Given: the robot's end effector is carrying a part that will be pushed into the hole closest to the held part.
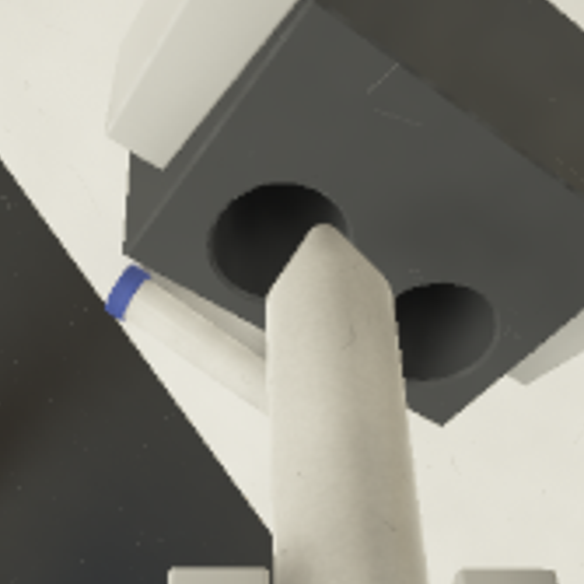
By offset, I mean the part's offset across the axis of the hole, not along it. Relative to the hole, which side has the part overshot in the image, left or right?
Right
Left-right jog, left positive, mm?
5.9 mm
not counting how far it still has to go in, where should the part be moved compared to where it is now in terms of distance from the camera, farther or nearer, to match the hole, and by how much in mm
farther, 5.7 mm
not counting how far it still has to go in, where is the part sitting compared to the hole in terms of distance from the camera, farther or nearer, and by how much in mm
nearer, 5.7 mm
